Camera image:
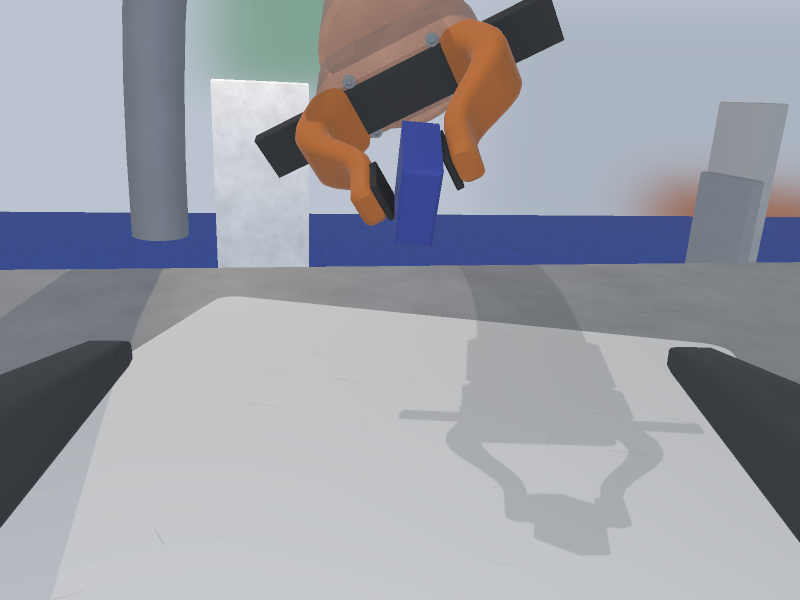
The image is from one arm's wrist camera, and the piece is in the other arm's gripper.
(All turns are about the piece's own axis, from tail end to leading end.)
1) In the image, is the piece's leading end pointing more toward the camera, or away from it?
toward

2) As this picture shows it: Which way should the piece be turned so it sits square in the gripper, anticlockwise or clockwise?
anticlockwise

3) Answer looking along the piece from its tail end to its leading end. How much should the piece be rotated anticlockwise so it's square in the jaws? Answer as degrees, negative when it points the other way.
-31

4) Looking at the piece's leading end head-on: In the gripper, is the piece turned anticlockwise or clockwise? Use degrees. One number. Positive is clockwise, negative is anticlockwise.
31

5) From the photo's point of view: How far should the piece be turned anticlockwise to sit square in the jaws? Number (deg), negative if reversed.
31
